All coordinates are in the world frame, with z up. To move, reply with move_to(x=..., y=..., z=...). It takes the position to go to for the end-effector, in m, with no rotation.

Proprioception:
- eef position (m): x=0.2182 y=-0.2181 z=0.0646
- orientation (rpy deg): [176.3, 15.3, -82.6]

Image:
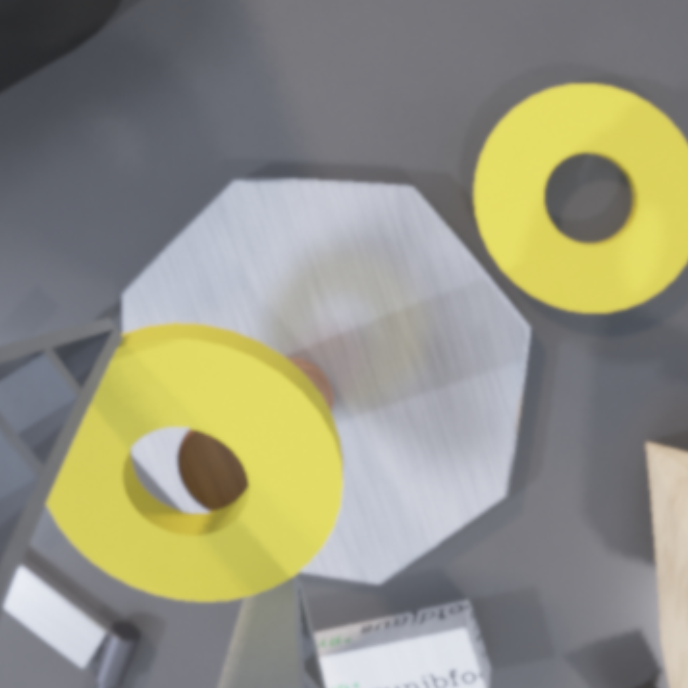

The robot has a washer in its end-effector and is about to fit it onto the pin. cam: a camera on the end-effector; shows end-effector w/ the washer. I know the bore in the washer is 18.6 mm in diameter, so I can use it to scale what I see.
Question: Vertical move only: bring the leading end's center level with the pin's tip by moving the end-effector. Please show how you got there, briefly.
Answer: Now at x=0.2182 y=-0.2181 z=0.0646
Move by x=0.0000 y=0.0000 z=-0.0074
x: 0.2182 + 0.0000 = 0.2182
y: -0.2181 + 0.0000 = -0.2181
z: 0.0646 - 0.0074 = 0.0572
Answer: move_to(x=0.2182, y=-0.2181, z=0.0572)
